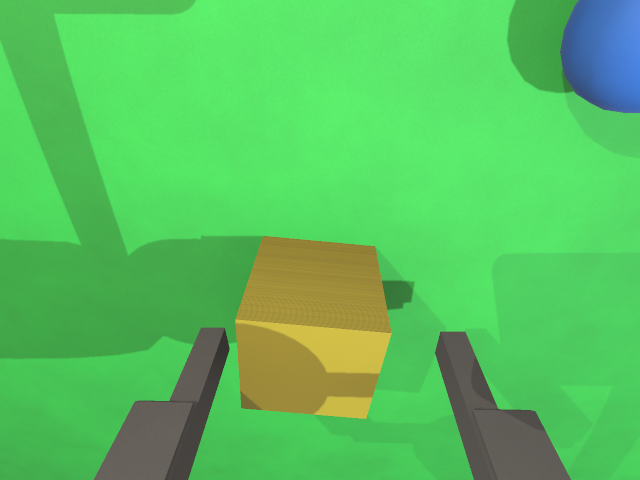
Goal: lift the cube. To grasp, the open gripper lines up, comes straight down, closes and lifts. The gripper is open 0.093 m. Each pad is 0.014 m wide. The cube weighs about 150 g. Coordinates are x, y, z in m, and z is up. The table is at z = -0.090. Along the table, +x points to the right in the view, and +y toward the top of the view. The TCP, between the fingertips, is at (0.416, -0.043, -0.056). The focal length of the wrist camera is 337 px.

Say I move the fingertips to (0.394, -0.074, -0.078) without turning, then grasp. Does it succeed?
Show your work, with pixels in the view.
Open fingertips: (207, 342) and (375, 346)
Their height above the table: 0.012 m
Way in: clear.
The fingers overlap it by 0.042 m from their tips.
They meet a corner or a slope.
That's too steep for friction to hold.
Answer: No.

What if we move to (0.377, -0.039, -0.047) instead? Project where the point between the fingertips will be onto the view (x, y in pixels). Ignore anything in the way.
(239, 346)

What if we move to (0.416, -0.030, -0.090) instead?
(332, 268)

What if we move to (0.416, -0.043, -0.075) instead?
(331, 308)

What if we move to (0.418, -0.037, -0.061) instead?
(337, 320)
